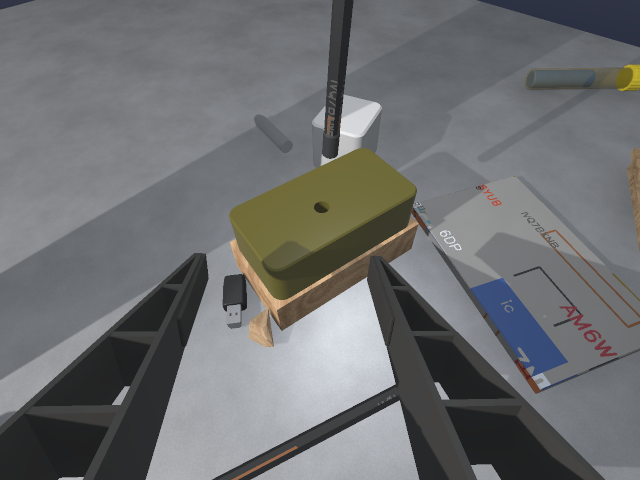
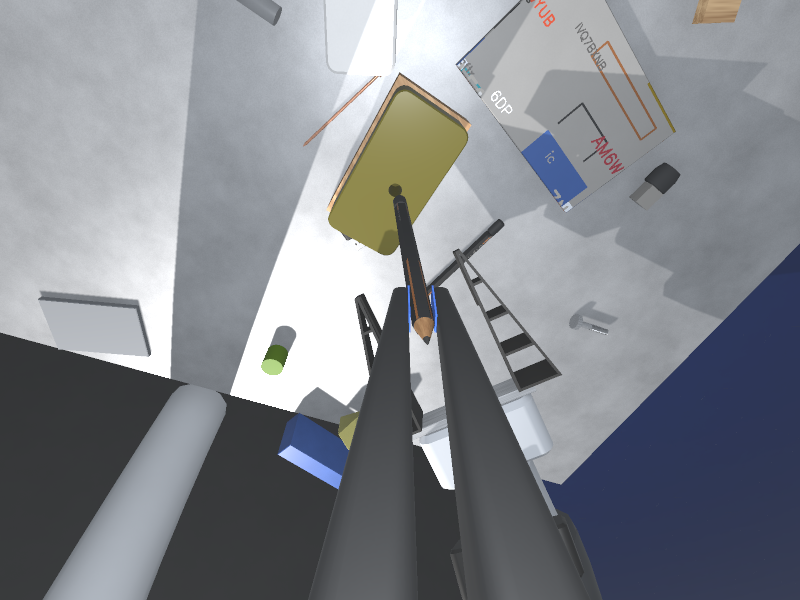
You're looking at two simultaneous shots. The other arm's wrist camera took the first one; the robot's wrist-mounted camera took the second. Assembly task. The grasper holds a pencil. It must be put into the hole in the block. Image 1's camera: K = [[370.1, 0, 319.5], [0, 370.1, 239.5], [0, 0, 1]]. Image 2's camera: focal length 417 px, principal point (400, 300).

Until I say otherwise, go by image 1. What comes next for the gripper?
Swing the pencil's rear end 4° left, pivoting on its leading end. Move the pencil 4.3 mm left and 2.7 mm toward the camera. Then push it straight in.
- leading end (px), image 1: (329, 154)
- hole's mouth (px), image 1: (321, 207)
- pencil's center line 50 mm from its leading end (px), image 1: (338, 52)
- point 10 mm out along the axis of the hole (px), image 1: (321, 194)
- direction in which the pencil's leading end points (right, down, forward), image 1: [-0.05, 0.61, 0.79]
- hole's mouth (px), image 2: (395, 190)
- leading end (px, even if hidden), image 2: (399, 201)
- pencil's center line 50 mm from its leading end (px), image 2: (405, 233)
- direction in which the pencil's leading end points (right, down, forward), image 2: [-0.06, -0.52, 0.85]
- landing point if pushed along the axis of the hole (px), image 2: (399, 184)
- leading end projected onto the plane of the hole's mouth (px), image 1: (329, 203)

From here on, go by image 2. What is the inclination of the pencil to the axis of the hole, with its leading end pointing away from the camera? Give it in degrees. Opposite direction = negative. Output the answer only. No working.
1
